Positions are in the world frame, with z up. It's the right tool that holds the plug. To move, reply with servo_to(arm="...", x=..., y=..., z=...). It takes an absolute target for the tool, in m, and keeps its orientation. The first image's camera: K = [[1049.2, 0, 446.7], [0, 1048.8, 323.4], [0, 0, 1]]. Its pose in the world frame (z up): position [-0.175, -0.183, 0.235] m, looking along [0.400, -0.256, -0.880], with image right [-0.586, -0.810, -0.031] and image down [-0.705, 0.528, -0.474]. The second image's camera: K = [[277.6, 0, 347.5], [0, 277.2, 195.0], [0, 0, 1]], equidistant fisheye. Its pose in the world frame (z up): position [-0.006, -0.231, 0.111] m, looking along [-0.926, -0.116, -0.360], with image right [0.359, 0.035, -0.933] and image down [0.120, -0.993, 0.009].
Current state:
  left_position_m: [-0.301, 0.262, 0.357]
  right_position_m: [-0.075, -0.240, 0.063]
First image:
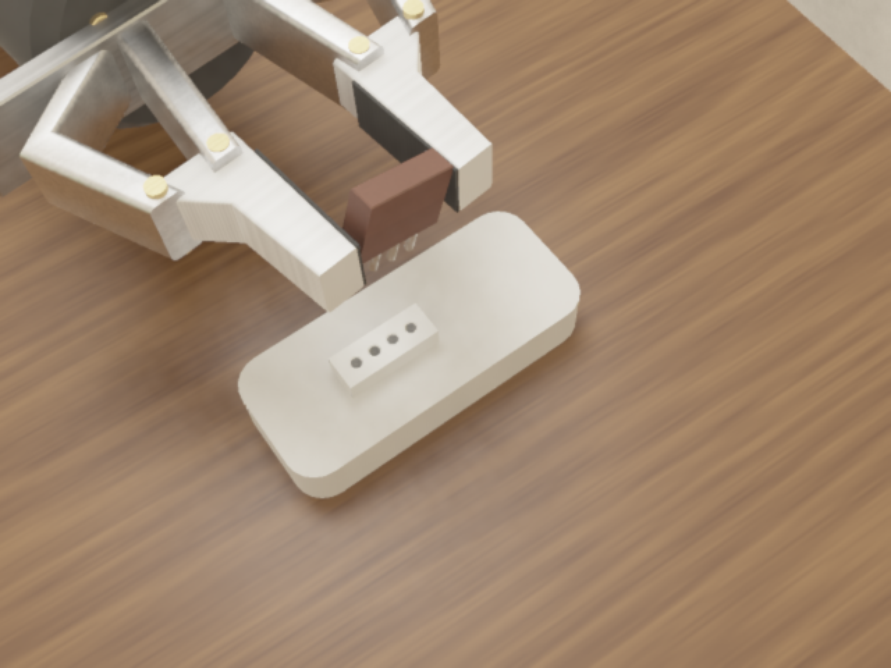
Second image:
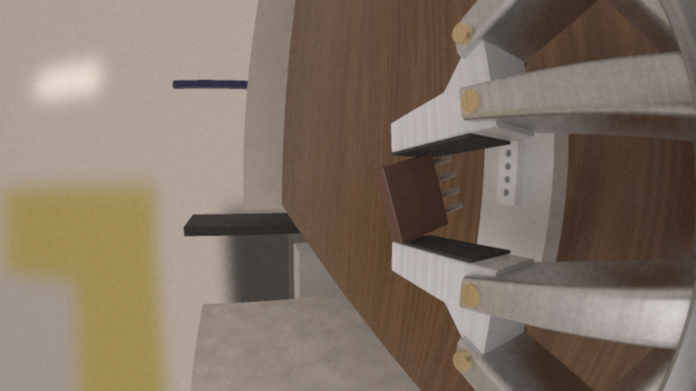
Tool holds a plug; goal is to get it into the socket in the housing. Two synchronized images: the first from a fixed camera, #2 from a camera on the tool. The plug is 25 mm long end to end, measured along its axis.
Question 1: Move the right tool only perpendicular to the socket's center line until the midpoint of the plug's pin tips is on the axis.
servo_to(arm="right", x=-0.077, y=-0.236, z=0.063)
